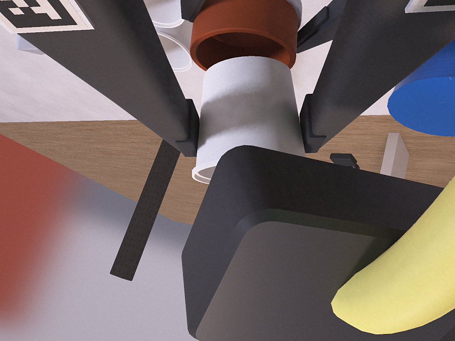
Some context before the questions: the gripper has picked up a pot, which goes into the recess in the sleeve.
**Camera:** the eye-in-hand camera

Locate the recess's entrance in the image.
(242, 58)
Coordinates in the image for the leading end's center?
(247, 78)
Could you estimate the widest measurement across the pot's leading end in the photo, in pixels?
87
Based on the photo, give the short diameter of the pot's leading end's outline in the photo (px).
39
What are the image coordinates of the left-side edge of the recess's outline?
(195, 54)
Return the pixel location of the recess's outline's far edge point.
(240, 79)
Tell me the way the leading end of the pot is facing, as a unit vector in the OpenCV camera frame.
[-0.03, -0.98, 0.22]
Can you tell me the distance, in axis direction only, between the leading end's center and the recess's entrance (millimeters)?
9.2
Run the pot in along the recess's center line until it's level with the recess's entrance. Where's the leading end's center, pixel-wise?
(248, 59)
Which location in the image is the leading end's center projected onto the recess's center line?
(240, 76)
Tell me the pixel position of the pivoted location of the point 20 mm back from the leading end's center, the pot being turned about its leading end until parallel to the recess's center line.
(243, 119)
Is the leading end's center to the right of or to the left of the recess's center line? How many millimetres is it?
3.0 mm right
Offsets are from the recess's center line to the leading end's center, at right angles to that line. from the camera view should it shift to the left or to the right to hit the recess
to the left
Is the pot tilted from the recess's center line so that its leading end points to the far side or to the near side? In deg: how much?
0°
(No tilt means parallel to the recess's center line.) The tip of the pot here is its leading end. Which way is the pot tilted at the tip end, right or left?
Left
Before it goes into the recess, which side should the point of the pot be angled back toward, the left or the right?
It should be angled back toward the right.
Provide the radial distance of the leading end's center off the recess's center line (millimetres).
3.0
